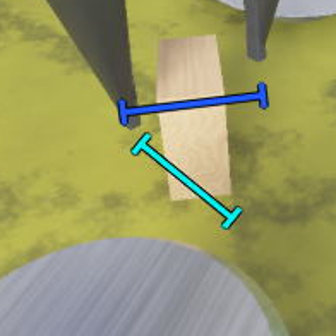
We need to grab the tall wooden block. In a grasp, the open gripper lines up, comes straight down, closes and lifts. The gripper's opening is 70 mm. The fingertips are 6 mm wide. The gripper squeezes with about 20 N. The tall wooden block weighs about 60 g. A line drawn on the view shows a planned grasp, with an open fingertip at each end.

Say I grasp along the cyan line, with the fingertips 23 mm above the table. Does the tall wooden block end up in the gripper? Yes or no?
No
